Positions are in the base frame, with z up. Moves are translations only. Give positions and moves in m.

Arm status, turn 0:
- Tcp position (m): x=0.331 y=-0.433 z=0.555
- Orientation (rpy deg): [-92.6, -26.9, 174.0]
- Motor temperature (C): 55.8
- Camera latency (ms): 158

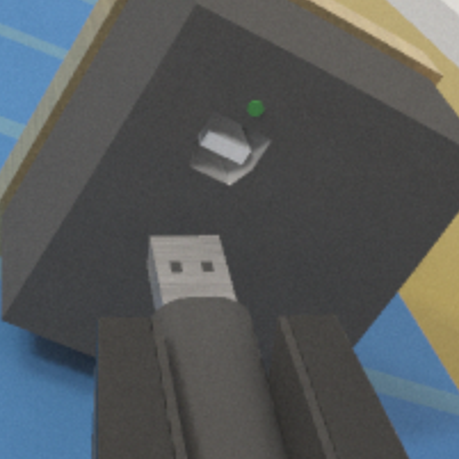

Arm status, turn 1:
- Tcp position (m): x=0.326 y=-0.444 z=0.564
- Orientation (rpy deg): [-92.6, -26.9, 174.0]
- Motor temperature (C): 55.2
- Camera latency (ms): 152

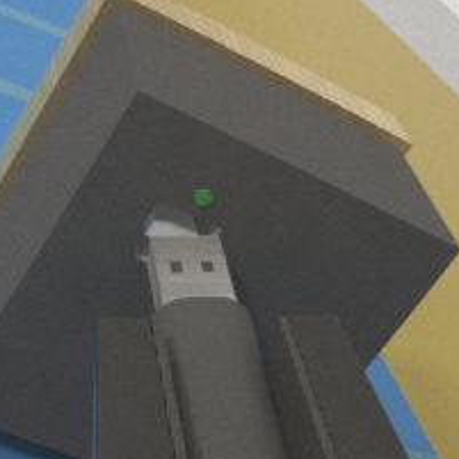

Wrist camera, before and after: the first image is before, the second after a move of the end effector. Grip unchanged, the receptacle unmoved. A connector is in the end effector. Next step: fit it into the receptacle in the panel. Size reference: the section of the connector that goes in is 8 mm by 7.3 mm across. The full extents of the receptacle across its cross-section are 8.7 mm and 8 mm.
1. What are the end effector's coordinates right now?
x=0.326 y=-0.444 z=0.564
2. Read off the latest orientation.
[-92.6, -26.9, 174.0]
